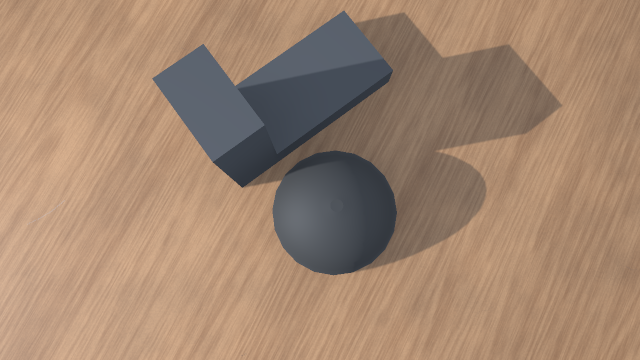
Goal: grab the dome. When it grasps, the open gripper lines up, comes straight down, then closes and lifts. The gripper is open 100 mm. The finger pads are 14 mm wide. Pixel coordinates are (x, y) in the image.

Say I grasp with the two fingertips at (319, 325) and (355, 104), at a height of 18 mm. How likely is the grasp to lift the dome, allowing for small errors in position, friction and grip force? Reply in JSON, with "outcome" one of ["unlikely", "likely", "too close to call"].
{"outcome": "too close to call"}
